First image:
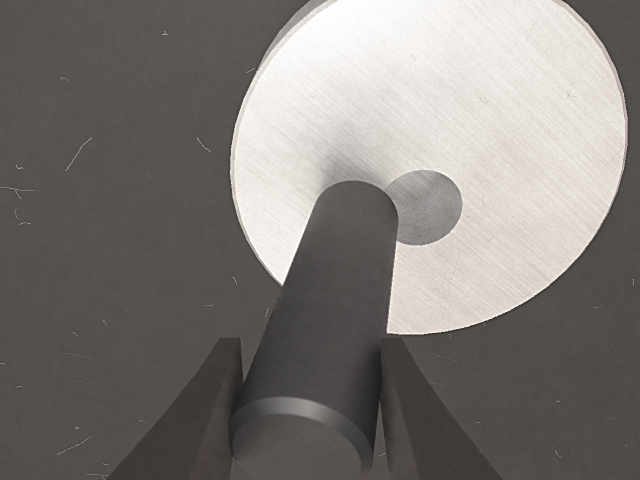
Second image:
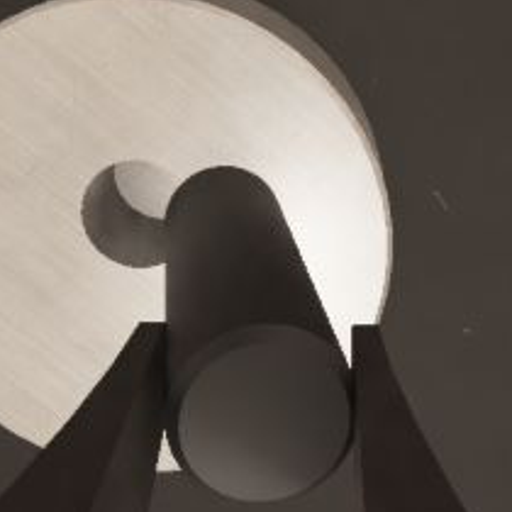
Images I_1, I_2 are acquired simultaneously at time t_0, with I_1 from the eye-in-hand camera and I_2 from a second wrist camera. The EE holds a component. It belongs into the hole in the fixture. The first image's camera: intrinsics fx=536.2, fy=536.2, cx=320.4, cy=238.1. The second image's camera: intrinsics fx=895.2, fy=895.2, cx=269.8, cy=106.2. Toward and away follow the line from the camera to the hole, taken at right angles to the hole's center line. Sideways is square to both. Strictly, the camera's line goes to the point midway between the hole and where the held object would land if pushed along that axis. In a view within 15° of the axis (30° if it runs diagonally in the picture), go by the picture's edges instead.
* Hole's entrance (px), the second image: [137, 214]
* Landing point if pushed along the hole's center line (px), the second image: [225, 213]
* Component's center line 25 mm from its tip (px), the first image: [345, 257]
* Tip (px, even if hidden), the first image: [355, 216]
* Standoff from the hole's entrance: 4.9 mm
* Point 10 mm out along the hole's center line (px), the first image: [424, 222]
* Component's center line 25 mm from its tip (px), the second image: [230, 255]
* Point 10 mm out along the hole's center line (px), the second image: [129, 228]
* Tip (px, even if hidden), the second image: [223, 220]
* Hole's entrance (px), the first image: [419, 209]
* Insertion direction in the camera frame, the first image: [0.00, -0.49, 0.87]
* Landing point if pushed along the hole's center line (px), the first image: [354, 210]
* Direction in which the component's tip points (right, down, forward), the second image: [-0.12, -0.19, 0.98]
